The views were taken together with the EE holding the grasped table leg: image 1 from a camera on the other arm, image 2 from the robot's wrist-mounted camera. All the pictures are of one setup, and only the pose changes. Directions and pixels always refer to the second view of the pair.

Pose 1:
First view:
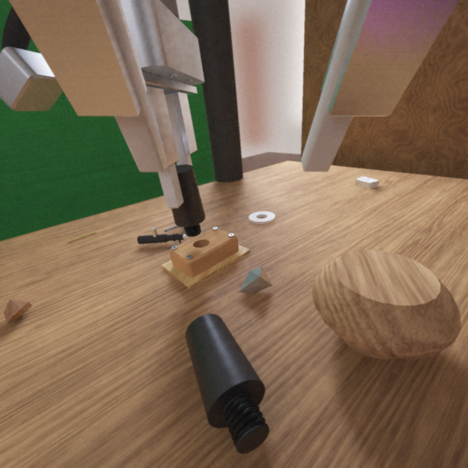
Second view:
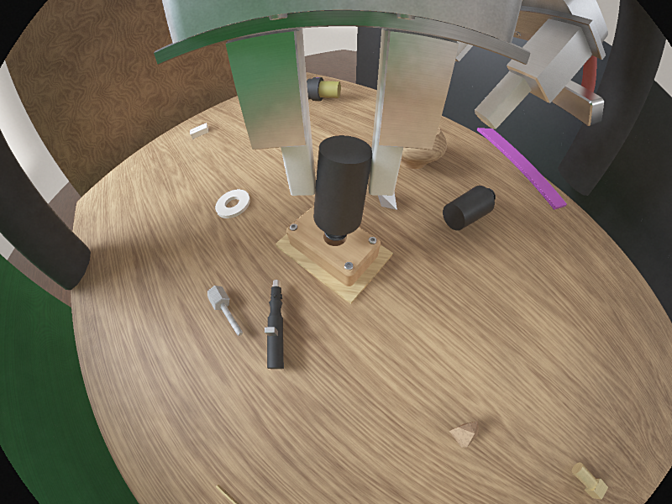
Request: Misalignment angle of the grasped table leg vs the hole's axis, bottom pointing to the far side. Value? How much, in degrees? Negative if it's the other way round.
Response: 0

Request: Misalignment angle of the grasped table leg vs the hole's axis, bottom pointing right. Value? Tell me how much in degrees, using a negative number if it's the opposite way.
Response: -5

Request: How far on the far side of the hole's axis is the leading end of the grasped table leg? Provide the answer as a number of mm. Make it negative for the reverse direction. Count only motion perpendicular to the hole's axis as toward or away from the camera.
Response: -5.6

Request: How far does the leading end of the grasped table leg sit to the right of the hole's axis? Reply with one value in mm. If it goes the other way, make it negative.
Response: 0.6
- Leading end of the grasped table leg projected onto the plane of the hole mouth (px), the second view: [336, 242]
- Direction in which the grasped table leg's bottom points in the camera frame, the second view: [-0.09, 0.53, 0.84]

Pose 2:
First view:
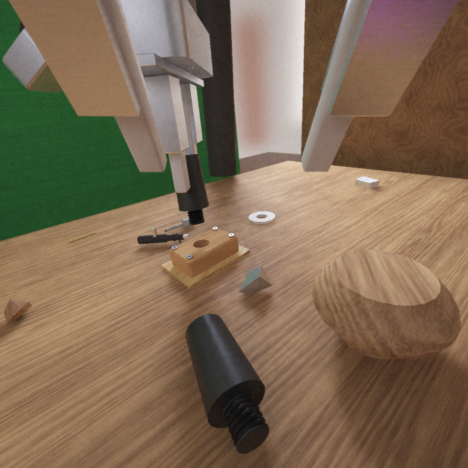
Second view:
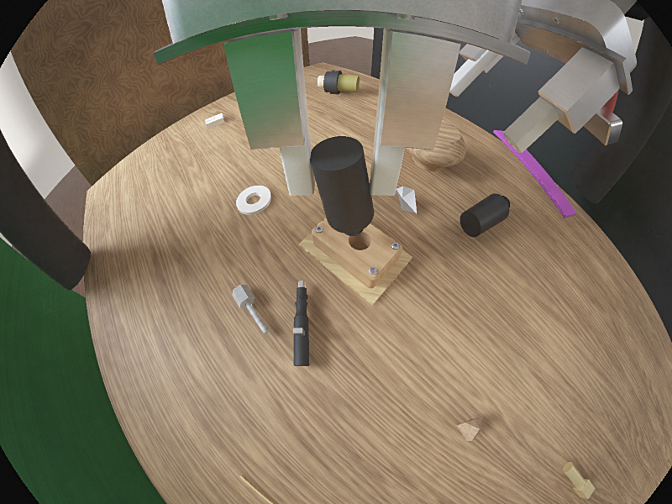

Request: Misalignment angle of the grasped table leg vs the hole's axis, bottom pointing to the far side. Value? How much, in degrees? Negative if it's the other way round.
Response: 4

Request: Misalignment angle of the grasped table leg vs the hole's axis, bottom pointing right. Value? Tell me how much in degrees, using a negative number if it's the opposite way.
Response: 9

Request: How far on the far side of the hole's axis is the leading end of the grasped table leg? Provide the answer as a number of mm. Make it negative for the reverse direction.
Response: -2.7

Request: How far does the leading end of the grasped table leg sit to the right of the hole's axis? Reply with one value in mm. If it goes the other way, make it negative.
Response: -5.5
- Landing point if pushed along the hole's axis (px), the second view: [352, 242]
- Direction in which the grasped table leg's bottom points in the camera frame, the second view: [0.16, 0.43, 0.89]

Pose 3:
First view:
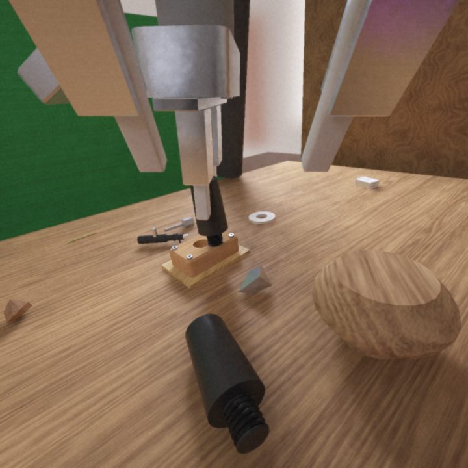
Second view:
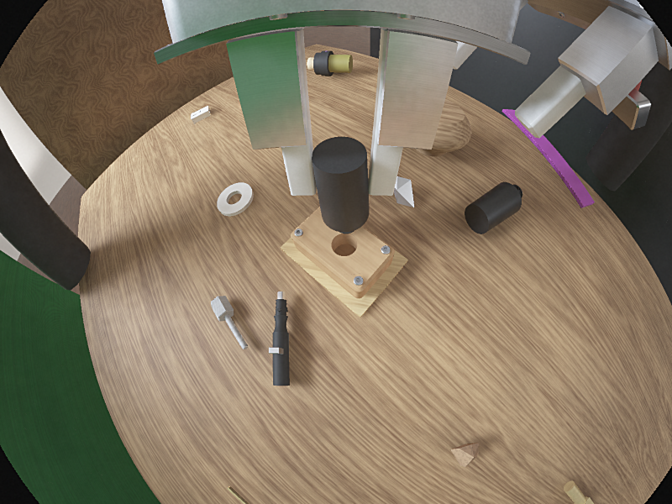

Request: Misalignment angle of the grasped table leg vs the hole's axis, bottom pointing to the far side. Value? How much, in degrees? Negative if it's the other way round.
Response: 2

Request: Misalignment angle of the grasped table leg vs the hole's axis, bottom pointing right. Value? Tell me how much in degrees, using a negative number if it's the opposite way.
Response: 1

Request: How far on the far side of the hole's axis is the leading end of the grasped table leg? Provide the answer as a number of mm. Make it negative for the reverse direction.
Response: 15.0

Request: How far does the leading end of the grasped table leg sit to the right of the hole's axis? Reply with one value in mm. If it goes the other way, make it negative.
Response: 2.5
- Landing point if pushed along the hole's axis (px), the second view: [346, 224]
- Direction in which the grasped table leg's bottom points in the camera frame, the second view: [0.07, 0.39, 0.92]
